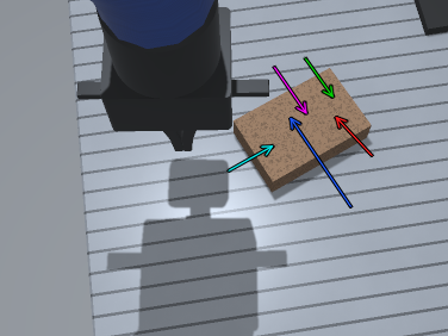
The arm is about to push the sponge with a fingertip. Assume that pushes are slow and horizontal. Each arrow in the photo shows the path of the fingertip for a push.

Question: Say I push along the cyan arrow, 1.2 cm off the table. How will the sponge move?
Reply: It slides along with almost no turn.
